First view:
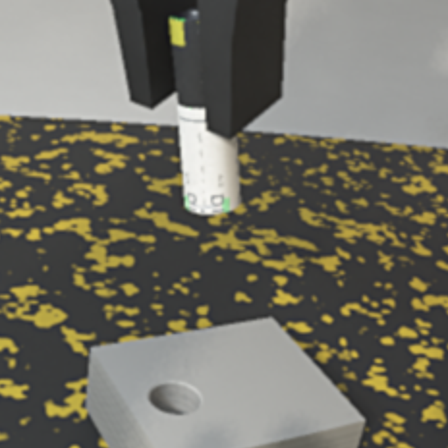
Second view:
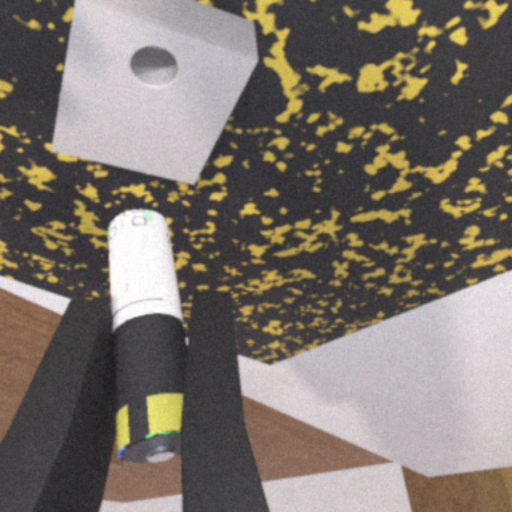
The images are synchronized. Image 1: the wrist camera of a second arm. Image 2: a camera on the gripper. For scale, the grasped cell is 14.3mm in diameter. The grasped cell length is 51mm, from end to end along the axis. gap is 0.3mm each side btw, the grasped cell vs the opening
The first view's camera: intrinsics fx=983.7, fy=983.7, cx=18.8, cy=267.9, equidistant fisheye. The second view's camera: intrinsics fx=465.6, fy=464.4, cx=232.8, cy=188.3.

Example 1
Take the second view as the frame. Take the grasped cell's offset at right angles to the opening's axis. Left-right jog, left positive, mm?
1.4 mm
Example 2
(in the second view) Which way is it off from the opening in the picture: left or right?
Right
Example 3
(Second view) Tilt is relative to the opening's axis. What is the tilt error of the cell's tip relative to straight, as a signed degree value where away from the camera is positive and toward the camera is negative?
+6°
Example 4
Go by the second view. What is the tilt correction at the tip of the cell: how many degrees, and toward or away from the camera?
6° toward the camera
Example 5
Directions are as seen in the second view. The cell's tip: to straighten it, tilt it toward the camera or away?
Toward, by 6°.
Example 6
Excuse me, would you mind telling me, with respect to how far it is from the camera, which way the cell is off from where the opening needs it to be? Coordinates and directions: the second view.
Too far from the camera
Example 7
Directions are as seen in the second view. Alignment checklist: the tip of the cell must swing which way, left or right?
right
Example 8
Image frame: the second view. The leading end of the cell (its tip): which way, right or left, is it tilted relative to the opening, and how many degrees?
Left, 9°
